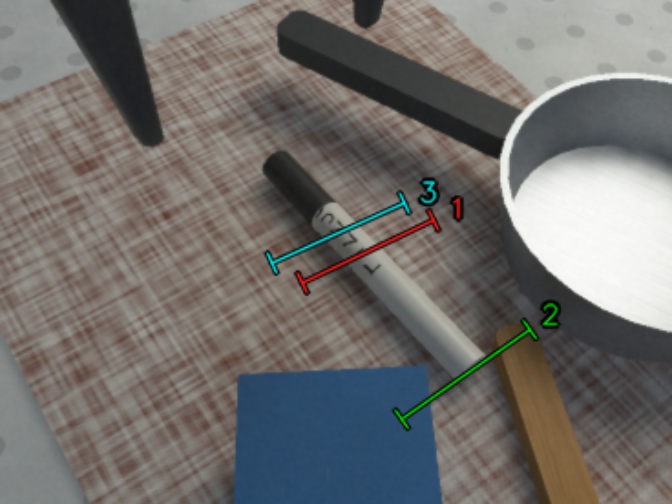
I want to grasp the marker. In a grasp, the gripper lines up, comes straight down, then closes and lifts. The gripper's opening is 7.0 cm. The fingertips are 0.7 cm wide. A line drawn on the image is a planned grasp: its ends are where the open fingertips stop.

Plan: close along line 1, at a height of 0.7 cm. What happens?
It's held firmly, and lifts cleanly.
